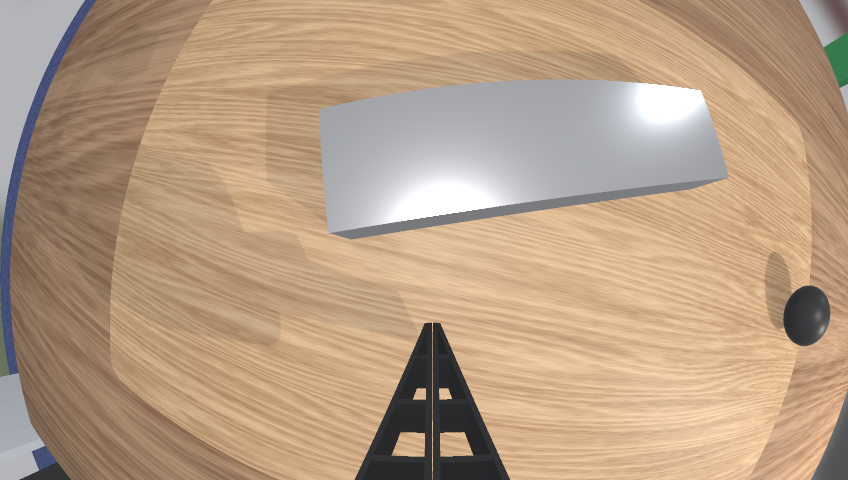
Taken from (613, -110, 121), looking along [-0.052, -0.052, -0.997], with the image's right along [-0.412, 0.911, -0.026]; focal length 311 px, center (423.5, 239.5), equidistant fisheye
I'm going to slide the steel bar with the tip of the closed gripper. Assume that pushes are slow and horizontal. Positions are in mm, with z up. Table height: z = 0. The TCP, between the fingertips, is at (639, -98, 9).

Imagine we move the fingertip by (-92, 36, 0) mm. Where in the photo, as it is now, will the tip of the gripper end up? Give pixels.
(600, 159)

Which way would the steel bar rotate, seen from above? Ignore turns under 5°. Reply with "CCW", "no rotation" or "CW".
CCW

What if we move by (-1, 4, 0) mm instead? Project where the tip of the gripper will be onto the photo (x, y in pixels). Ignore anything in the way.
(442, 339)
